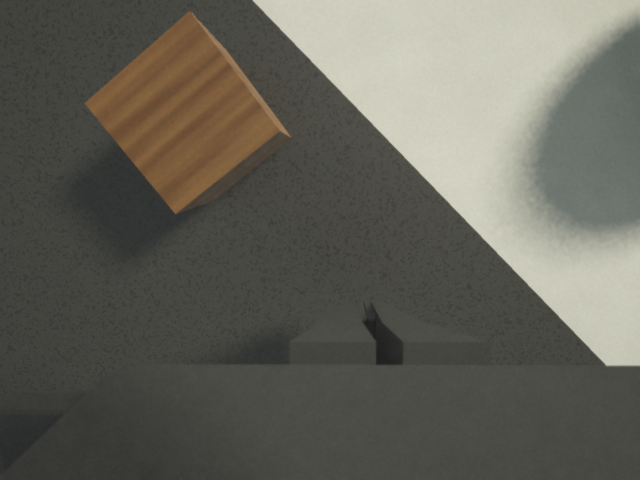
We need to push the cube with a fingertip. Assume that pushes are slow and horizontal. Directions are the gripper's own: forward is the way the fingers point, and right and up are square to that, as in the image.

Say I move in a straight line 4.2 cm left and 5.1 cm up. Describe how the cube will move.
It slides along with almost no turn.

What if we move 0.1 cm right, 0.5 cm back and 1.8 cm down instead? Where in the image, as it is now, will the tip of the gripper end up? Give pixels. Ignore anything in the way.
(367, 390)

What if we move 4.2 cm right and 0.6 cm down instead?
(499, 344)
